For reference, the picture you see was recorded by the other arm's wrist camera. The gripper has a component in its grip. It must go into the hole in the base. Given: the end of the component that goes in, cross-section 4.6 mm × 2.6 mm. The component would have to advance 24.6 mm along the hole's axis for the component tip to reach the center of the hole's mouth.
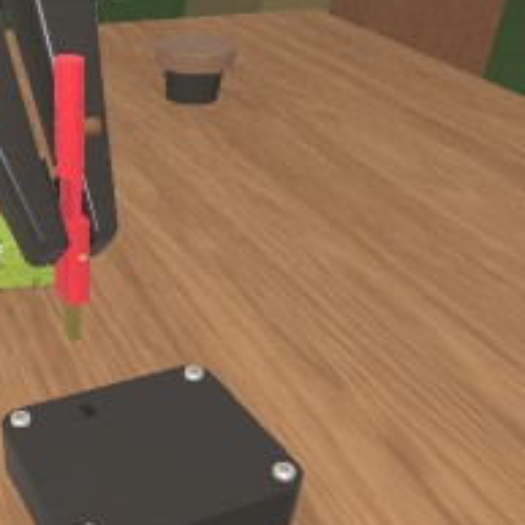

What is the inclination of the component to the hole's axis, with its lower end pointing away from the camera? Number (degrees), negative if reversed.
0
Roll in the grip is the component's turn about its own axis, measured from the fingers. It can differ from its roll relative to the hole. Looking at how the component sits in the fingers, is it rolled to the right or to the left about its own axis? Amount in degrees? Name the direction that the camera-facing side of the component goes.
Hard to tell from this view: probably between 39° left and 21° right. I'd look again from closer, or from another side.
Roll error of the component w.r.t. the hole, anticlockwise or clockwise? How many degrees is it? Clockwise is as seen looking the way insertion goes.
Hard to tell from this view: probably between 32° clockwise and 28° anticlockwise. A closer look or another angle would help.
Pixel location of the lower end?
[72, 336]
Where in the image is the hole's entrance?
[87, 410]
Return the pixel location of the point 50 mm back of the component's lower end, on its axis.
[69, 134]
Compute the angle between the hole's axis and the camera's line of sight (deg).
51°
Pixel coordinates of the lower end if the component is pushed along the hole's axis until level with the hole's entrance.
[72, 413]
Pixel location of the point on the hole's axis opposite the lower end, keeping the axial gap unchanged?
[88, 333]
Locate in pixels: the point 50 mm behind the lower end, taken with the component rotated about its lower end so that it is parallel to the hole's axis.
[70, 134]
